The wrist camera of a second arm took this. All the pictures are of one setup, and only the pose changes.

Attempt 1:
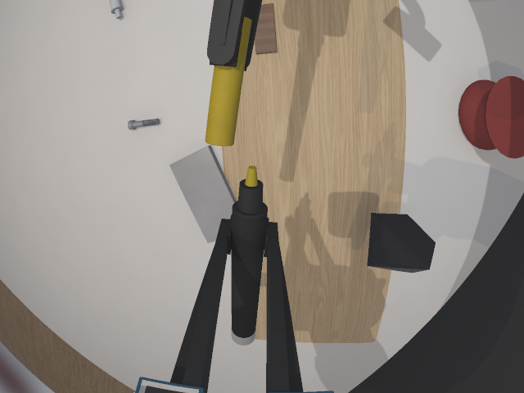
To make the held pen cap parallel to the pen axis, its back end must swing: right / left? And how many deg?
5 degrees left
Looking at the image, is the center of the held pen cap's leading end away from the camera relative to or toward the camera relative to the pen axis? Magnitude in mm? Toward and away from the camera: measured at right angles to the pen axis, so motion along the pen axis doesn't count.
19.2 mm away
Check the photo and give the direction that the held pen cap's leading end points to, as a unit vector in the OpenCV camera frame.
[-0.15, 0.93, 0.34]
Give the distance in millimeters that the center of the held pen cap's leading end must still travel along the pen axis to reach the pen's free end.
2.7 mm

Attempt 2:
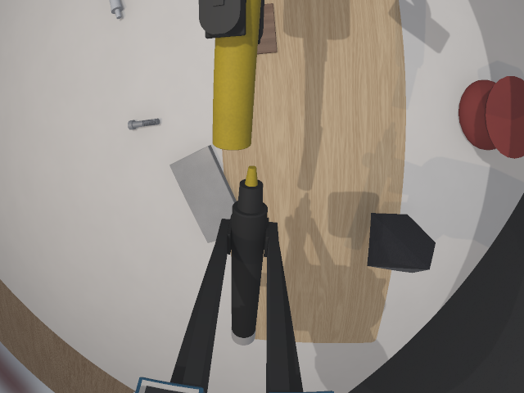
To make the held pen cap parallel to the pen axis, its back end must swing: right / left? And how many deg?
0 degrees
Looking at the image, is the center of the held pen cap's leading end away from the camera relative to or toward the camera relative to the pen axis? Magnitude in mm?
10.9 mm toward
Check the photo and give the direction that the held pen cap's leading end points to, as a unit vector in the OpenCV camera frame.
[-0.07, 0.87, 0.50]
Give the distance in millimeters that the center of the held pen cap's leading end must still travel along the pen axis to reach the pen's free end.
13.2 mm

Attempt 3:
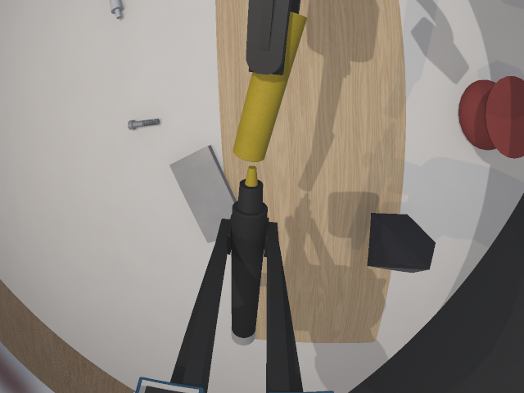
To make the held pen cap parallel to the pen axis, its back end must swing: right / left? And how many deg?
11 degrees left
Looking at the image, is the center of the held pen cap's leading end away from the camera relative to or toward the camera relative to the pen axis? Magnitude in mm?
4.0 mm away
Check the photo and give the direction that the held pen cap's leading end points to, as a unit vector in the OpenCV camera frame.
[-0.26, 0.81, 0.53]
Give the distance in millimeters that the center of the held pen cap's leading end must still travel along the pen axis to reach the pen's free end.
3.7 mm

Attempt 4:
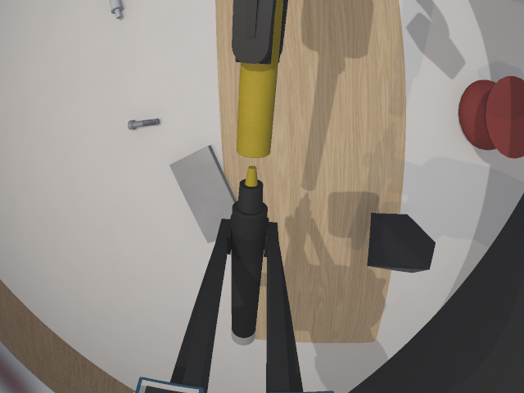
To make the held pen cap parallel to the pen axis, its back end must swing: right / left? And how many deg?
0 degrees
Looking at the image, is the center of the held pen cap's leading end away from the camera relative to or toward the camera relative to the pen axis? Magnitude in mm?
0.0 mm
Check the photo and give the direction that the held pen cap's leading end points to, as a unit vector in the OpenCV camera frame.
[-0.07, 0.87, 0.50]
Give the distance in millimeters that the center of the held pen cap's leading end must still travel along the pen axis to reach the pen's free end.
6.5 mm

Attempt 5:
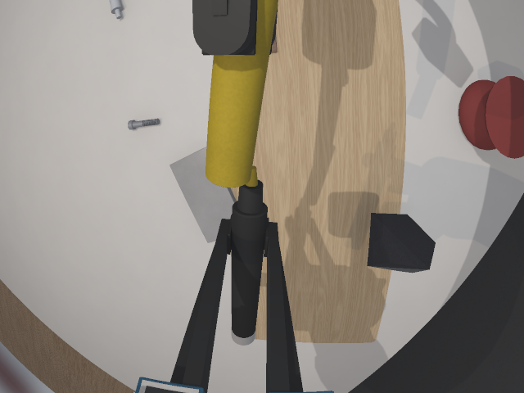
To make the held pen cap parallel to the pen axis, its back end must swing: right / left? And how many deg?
4 degrees left
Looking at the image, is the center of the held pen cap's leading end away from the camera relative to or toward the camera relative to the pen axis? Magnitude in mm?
28.4 mm toward
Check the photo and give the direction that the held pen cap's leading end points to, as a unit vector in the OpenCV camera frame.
[-0.14, 0.81, 0.57]
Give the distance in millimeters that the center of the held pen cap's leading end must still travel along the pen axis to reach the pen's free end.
10.0 mm

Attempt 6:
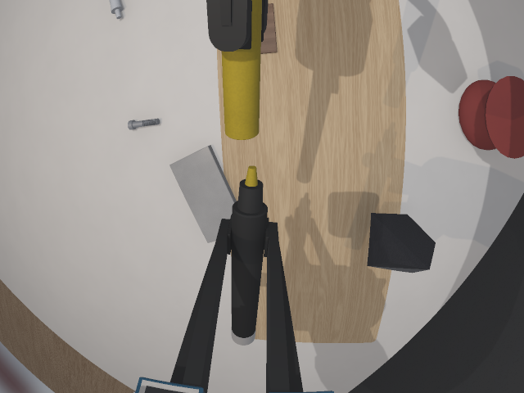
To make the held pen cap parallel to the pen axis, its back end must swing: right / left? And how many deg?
3 degrees right
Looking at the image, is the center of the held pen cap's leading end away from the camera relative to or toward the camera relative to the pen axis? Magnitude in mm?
3.0 mm away
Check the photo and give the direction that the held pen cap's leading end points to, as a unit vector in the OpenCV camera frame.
[-0.02, 0.75, 0.66]
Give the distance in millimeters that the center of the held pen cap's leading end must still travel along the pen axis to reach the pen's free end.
13.2 mm

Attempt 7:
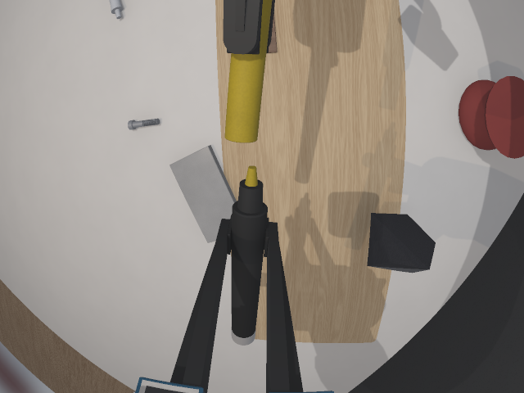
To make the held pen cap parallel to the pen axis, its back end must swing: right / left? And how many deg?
2 degrees left
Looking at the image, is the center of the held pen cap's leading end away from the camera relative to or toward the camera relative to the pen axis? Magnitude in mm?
5.8 mm away
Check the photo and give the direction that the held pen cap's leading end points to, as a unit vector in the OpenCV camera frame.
[-0.10, 0.90, 0.43]
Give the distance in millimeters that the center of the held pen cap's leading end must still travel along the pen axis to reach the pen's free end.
9.5 mm

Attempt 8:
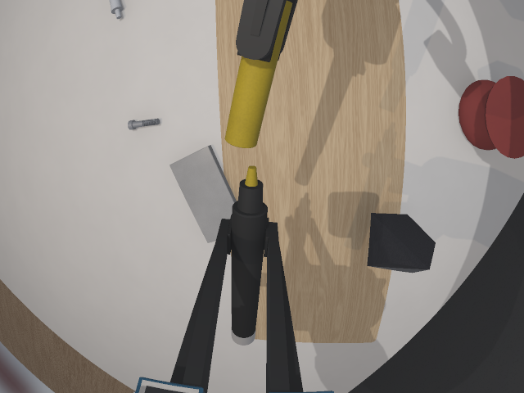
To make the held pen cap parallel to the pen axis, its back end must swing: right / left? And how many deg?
9 degrees left
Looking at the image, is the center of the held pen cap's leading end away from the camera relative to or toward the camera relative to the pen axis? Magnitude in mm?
6.0 mm away
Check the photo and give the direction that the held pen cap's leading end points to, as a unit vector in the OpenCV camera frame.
[-0.22, 0.82, 0.52]
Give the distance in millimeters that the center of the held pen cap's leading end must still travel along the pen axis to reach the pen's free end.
8.3 mm
